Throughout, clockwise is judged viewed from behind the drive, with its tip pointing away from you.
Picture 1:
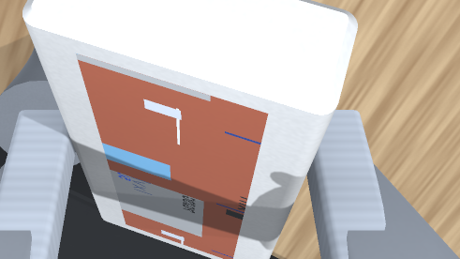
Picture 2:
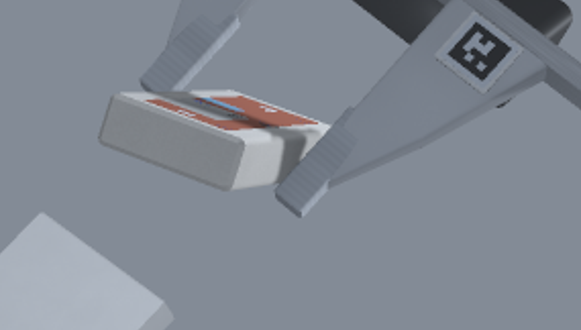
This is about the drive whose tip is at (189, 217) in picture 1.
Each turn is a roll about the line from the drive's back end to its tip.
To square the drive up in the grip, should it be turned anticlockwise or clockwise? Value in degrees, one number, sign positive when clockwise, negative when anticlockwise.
-19
